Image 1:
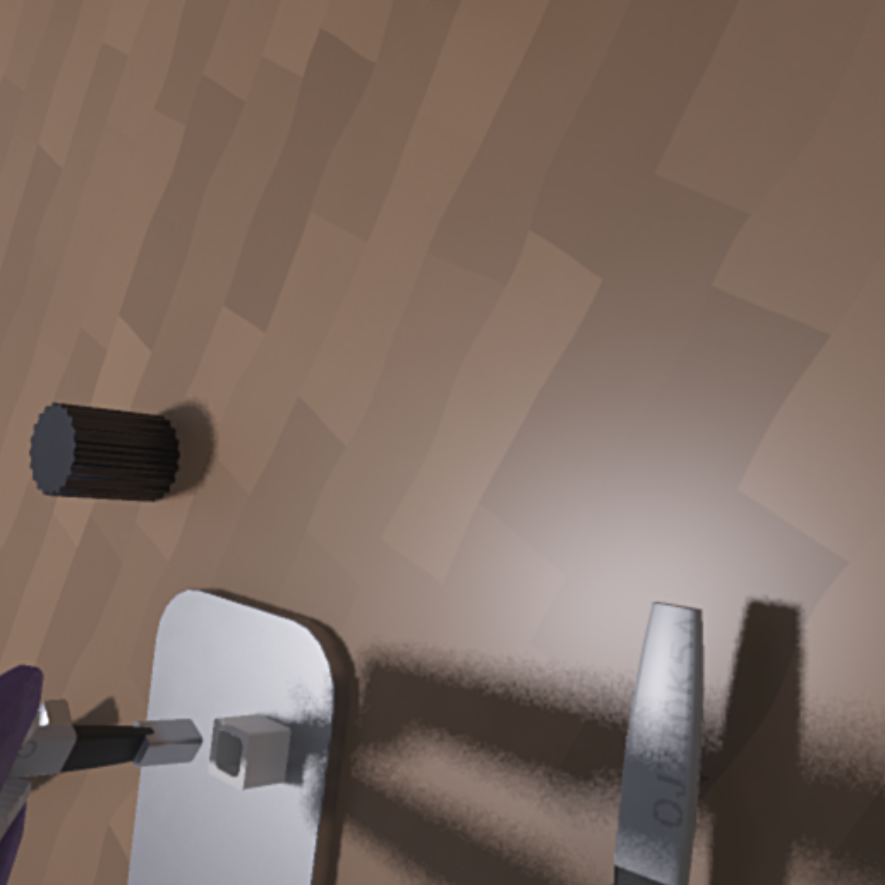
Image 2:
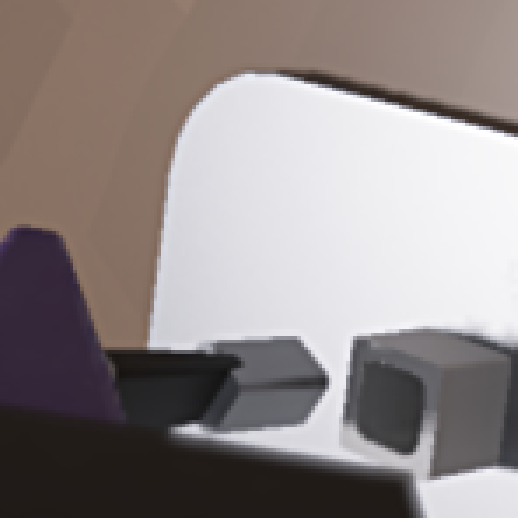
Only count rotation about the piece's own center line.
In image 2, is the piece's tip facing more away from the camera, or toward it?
away
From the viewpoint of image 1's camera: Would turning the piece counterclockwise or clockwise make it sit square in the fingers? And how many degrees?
counterclockwise, 23°
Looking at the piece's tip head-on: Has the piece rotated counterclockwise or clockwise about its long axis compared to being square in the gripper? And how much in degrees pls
counterclockwise, 23°
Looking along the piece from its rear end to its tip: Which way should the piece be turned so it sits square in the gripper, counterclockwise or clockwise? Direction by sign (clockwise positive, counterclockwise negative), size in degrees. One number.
-23
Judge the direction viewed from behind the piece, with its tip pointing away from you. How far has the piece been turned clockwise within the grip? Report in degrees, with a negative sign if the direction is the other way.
+23
